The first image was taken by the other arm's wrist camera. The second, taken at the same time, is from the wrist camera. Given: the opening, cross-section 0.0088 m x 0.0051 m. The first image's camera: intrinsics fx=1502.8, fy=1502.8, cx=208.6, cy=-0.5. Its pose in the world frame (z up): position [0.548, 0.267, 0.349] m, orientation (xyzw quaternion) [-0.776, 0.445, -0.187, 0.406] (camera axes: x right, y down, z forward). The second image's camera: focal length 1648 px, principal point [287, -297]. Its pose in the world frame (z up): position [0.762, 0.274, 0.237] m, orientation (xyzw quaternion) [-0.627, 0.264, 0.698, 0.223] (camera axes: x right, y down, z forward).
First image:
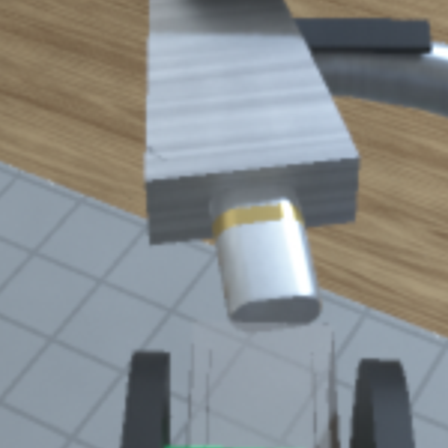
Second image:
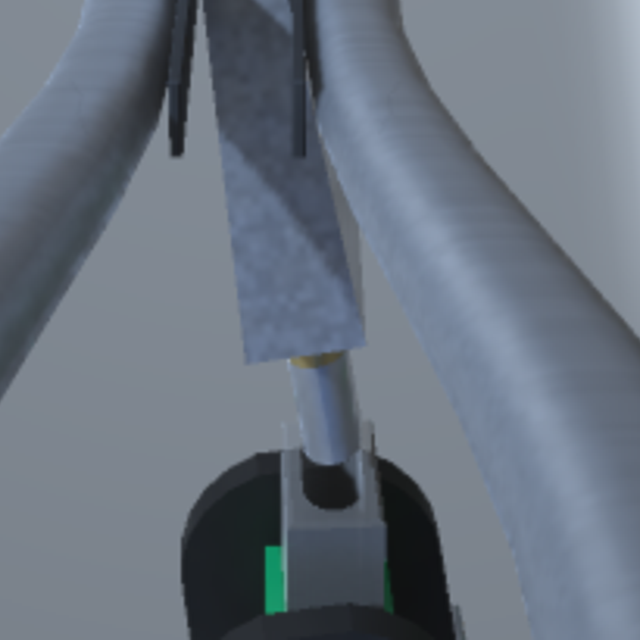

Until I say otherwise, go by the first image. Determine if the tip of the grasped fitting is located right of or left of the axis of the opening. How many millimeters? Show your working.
Tip at [276, 314], opening at [261, 353]
Gap along the axis ≈ 4.9 mm
Pushed straight in, it lands at [276, 354]
Its miss has a component of 15.5 px right
Scale that way ≈ 11.83 px/mm
Offset = 15.5 / 11.83 = 1.3 mm
Answer: Right, 1.3 mm
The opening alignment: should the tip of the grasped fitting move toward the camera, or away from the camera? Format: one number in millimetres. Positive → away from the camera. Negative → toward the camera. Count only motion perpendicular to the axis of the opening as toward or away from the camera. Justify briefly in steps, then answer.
The first image: tip at [276, 314], opening at [261, 353]
The second image: tip at [333, 433], opening at [331, 469]
Let g be the gap along the axis, d the offset away from the first image's camera, and s the offset to the right in the first image
s ≈ 1.3 mm
In the first image it looks 3.4 mm out along the axis: 0.7 g - 0.72 d + 0.01 s = 3.4
In the second image it looks 0.1 mm across the axis (right is positive): 1.0 d + 0.03 s = 0.1
Solving: g = 4.9 mm, d = 0.1 mm
Answer: -0.1
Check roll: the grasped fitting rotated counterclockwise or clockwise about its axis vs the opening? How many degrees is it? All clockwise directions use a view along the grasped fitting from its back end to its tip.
Clockwise, 3°
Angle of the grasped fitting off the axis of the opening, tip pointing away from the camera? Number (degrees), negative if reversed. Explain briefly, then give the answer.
Tip at [276, 314]
30 mm back along its center line: [227, 80]
If it were straight, that would be at [273, 115]
The difference has a component of 40.0 px toward the camera
At about 7.97 px/mm, that's 40.0 / 7.97 = 5.0 mm
Its back end leans asin(5.0 / 30) = 10° that way, so its tip points away from the camera
Answer: +10
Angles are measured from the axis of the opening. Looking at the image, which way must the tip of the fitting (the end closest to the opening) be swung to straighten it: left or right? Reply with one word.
left
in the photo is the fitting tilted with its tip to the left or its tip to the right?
right
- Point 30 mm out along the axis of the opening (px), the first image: [261, 142]
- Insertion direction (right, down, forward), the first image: [-0.03, 0.51, -0.86]
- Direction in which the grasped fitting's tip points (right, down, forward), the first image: [0.13, 0.64, -0.75]
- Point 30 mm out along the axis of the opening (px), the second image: [334, 160]
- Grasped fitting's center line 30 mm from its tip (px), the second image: [270, 90]
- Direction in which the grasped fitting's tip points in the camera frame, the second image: [0.17, 0.97, 0.17]
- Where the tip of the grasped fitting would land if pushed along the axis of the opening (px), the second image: [332, 481]
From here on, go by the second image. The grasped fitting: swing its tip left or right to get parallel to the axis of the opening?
Left
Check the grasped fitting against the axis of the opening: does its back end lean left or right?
Left
